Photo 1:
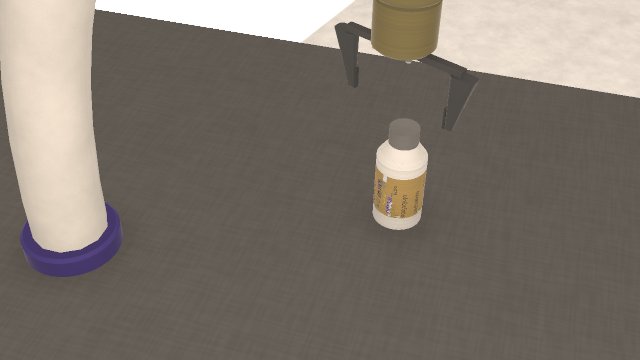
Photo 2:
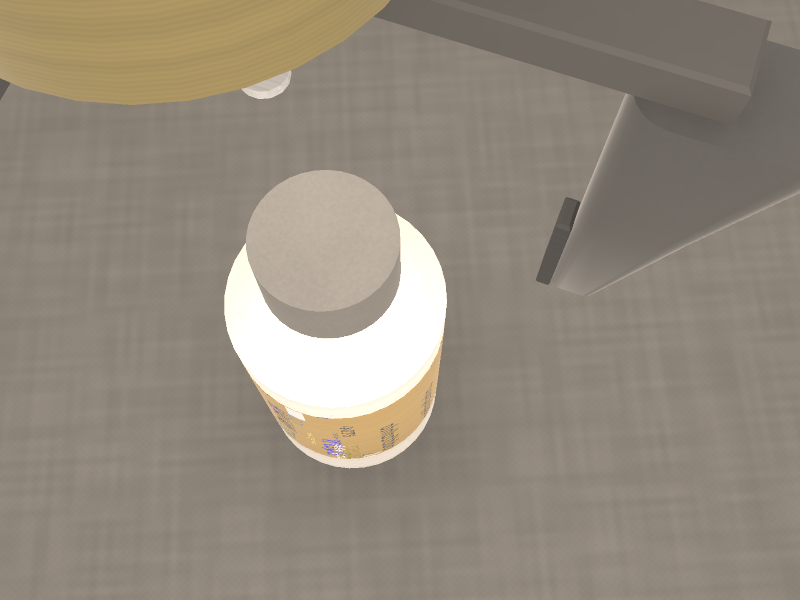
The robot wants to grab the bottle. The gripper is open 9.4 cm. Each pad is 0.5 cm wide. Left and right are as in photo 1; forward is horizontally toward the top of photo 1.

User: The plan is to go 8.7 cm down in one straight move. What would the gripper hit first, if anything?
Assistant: The bottle
